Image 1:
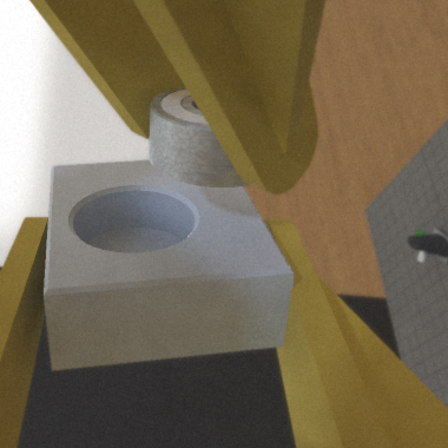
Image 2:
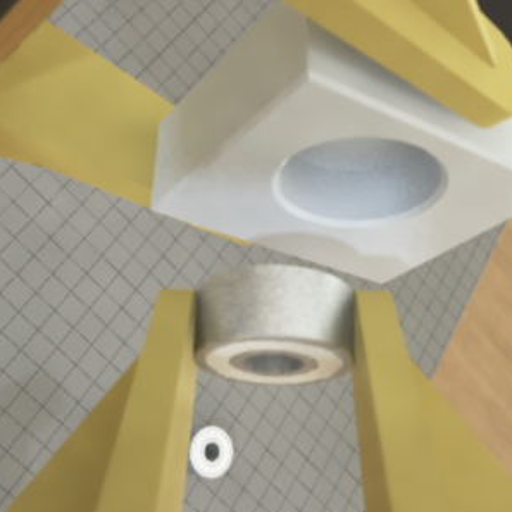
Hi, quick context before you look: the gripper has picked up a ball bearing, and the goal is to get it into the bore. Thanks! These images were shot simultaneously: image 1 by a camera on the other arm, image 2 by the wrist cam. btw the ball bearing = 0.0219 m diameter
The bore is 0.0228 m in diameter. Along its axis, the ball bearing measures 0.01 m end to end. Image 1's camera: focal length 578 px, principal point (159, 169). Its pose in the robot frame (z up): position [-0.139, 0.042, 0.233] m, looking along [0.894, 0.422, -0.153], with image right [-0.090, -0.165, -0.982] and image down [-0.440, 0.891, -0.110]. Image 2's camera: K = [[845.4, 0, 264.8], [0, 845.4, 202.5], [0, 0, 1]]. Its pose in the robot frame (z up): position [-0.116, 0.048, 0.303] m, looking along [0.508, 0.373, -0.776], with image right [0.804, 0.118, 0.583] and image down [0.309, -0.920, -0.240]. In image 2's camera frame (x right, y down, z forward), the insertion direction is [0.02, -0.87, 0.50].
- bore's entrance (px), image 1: (134, 215)
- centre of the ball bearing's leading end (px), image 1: (212, 157)
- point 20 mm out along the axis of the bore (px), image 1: (131, 114)
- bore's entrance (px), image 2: (359, 186)
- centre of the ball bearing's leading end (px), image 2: (275, 296)
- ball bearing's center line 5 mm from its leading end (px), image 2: (274, 330)
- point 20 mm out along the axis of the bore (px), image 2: (365, 321)
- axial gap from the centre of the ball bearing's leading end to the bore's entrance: 13.2 mm
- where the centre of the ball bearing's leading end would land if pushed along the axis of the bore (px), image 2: (276, 214)
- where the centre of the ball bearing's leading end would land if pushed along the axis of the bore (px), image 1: (209, 223)
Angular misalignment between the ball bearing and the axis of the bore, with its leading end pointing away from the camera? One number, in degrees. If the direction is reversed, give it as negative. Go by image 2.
-1.4
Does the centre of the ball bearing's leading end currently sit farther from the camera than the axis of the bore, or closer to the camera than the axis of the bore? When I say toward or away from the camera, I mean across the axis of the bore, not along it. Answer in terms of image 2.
farther
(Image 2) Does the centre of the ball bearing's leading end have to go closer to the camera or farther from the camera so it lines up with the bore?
closer
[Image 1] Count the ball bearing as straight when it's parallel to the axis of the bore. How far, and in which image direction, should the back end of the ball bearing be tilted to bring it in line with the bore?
1.7° to the left
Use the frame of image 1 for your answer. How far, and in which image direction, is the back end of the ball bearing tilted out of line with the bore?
1.7° to the right
